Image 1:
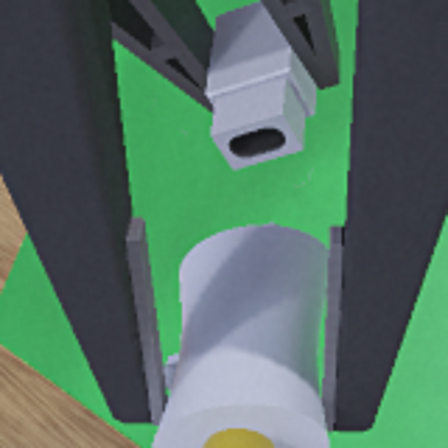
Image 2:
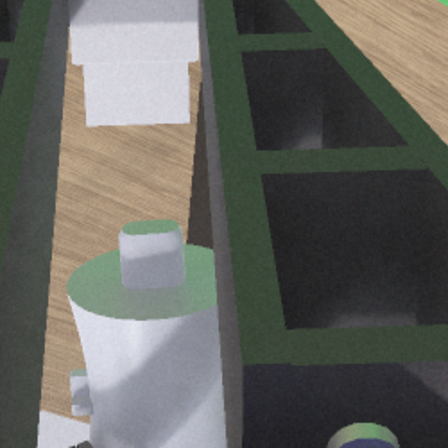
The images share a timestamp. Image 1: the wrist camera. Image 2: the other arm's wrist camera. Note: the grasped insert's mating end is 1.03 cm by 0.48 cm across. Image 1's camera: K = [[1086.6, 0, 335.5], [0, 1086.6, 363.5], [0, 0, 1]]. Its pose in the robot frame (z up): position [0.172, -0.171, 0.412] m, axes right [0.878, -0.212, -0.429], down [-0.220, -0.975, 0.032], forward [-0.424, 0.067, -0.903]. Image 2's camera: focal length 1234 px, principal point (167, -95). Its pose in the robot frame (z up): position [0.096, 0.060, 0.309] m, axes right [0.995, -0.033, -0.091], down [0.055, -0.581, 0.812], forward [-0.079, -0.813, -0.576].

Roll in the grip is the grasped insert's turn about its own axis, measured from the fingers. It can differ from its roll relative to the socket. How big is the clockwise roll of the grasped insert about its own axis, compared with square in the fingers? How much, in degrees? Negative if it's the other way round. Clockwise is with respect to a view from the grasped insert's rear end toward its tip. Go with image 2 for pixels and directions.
-22
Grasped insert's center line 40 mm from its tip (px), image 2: (164, 436)
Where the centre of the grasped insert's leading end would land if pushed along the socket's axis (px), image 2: (145, 101)
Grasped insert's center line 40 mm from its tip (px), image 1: (243, 406)

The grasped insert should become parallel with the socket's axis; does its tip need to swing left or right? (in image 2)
Right

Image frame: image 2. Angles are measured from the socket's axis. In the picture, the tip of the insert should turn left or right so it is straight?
right
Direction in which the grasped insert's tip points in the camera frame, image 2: [-0.06, -0.96, -0.28]
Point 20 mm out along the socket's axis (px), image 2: (142, 220)
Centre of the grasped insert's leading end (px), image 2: (150, 227)
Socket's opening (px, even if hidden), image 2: (138, 108)

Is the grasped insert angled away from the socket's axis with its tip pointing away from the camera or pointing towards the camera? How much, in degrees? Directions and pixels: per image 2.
Away, 4°

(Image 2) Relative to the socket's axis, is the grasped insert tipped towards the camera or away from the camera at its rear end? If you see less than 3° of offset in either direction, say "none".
Towards

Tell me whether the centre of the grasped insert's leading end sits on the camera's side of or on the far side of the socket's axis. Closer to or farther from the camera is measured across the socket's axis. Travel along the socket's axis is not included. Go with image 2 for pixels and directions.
Far side

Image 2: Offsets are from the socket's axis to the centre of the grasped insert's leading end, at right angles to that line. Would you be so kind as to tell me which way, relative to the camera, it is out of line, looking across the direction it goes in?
Away from the camera
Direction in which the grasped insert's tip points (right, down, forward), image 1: [0.02, -0.76, 0.65]
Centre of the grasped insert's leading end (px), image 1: (259, 234)
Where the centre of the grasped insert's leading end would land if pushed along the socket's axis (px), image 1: (266, 149)
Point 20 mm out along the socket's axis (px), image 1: (250, 217)
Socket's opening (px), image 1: (257, 142)

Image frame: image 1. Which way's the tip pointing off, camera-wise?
Away from the camera.
